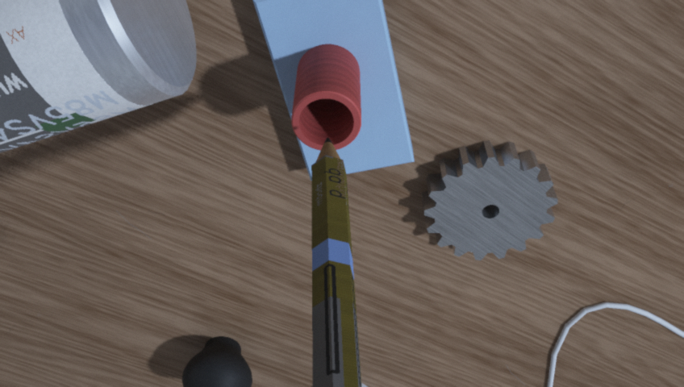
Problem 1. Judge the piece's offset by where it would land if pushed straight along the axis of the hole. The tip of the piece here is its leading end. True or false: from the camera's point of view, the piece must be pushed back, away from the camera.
True
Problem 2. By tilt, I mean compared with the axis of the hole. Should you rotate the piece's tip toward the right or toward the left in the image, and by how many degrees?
Toward the right, 2°
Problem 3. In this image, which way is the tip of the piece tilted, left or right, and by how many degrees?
Left, 2 degrees
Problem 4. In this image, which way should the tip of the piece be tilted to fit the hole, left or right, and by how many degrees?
Right, 2 degrees
